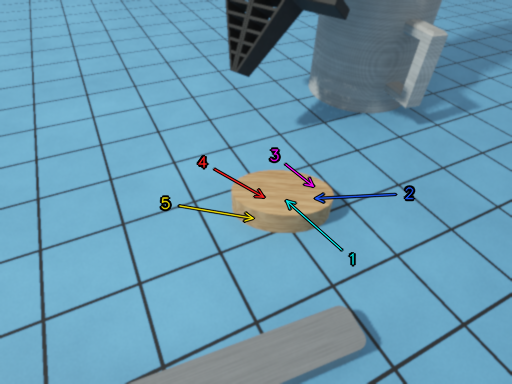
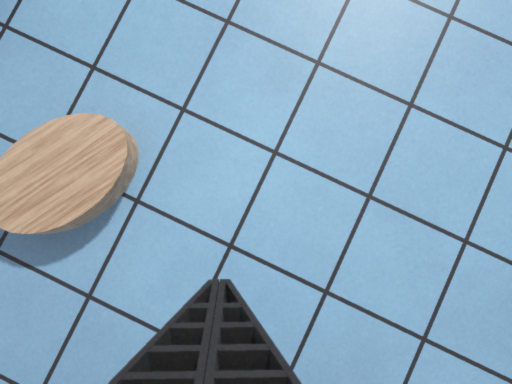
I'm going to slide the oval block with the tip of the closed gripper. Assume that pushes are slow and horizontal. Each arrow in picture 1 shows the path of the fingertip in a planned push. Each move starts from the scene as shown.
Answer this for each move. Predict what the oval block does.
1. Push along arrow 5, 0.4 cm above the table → It slides, and turns counterclockwise by about 15° (seen from above).
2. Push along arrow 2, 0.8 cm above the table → It slides along with almost no turn.
